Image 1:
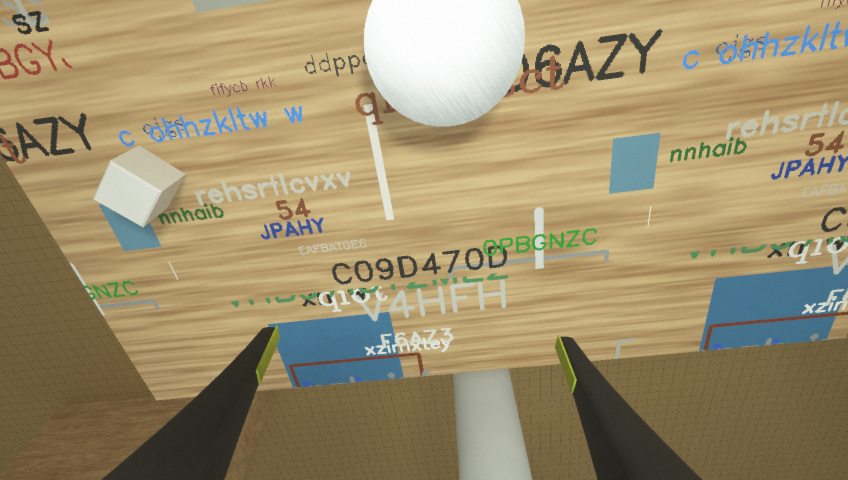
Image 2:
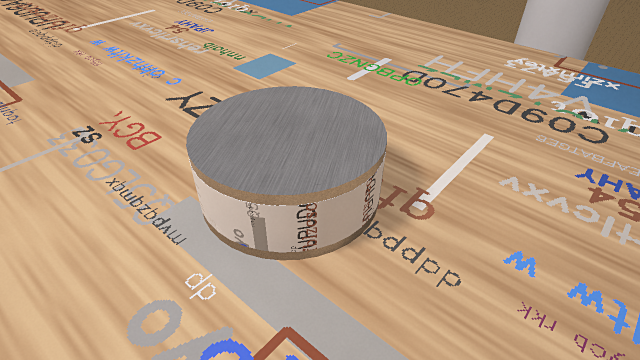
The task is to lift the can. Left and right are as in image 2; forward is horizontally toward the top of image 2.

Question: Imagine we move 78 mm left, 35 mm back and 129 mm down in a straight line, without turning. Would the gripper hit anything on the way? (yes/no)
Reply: no
